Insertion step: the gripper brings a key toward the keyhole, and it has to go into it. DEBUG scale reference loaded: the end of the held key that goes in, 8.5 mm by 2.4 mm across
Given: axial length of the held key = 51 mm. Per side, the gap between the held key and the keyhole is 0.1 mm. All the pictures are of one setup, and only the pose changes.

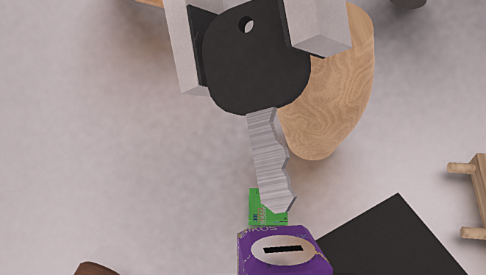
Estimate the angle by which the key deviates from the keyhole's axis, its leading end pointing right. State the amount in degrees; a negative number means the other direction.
+11

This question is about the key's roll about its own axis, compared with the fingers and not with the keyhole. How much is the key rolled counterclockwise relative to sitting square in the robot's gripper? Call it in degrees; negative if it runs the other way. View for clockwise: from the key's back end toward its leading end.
+13

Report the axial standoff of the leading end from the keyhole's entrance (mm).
7.0 mm

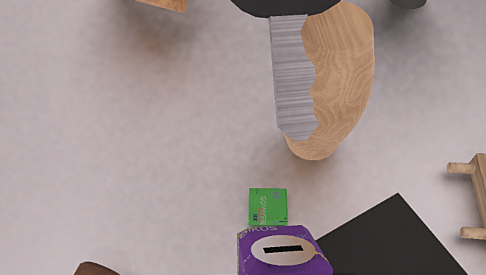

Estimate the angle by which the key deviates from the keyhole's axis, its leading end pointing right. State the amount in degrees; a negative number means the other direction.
+5

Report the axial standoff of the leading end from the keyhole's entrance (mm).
25.8 mm

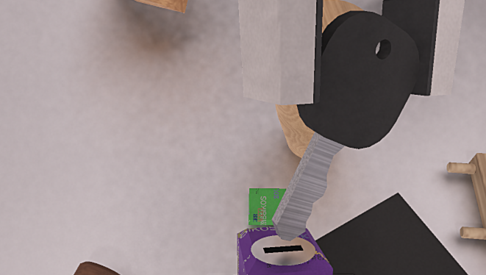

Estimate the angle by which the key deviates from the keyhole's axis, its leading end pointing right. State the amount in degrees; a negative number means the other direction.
-24

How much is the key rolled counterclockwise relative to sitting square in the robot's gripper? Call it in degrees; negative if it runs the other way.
-2

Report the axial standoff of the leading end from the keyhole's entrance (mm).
2.9 mm

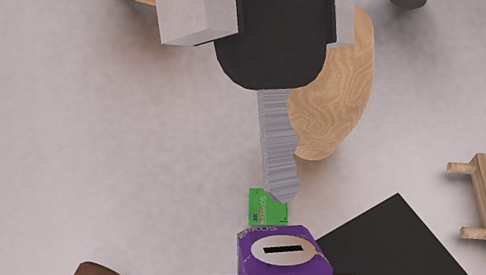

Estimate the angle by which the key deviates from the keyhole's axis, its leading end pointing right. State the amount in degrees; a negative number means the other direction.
+5

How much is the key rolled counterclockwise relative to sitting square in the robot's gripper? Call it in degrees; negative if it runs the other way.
-10

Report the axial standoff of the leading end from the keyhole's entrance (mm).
11.4 mm

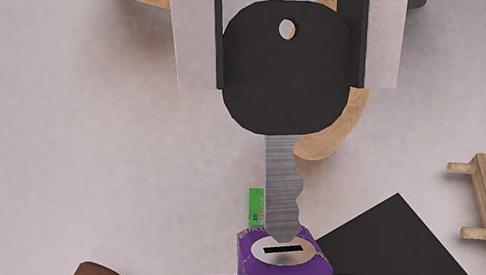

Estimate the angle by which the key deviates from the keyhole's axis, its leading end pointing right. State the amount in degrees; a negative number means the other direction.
0

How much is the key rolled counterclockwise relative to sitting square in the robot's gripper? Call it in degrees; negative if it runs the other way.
0

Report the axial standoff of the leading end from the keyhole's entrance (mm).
2.2 mm
